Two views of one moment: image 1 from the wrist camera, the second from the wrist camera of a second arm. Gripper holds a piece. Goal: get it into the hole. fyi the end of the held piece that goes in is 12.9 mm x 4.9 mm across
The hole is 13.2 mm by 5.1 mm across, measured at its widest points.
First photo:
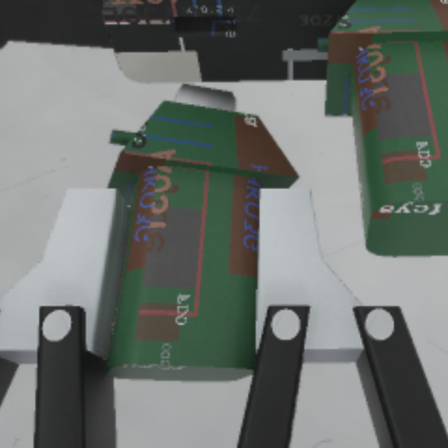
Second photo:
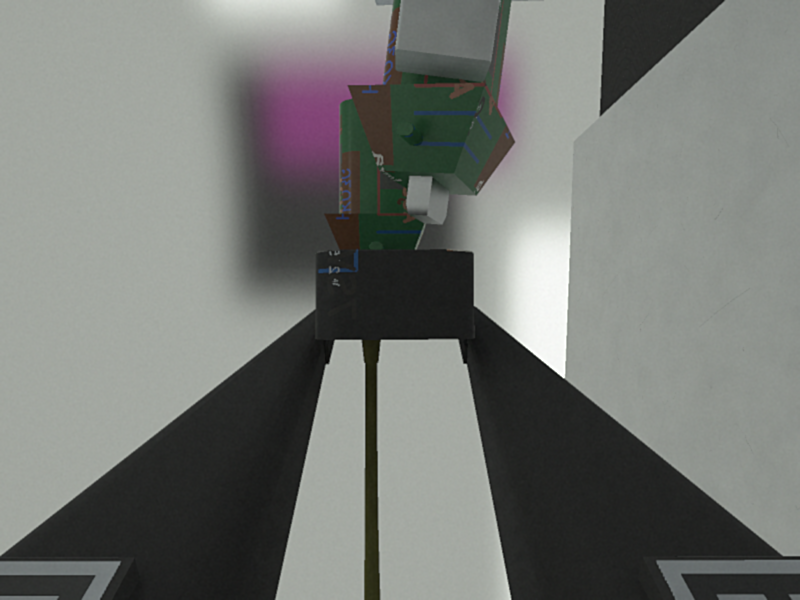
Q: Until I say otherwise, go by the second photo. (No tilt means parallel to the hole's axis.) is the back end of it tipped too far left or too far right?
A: right
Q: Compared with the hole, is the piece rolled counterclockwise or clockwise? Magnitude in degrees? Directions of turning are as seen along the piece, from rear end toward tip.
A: clockwise, 20°
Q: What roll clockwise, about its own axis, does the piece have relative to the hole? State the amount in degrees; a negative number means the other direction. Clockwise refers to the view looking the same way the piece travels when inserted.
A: 20
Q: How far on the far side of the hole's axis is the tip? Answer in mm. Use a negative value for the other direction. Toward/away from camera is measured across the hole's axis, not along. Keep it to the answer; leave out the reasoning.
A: -0.6
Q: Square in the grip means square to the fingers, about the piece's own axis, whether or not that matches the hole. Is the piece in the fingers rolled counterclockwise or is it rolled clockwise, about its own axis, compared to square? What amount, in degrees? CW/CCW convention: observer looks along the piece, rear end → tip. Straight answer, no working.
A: clockwise, 20°
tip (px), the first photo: [205, 91]
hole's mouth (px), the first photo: [205, 26]
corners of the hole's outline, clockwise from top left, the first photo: [172, 19], [234, 18], [236, 33], [176, 35]
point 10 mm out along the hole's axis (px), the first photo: [201, 62]
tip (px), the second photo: [425, 219]
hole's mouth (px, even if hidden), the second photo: [370, 260]
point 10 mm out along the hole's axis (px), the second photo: [370, 214]
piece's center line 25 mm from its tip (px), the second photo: [440, 103]
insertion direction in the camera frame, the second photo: [0.00, 1.00, -0.02]
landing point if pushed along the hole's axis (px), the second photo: [426, 259]
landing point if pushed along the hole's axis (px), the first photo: [208, 61]
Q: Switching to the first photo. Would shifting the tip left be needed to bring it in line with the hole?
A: yes
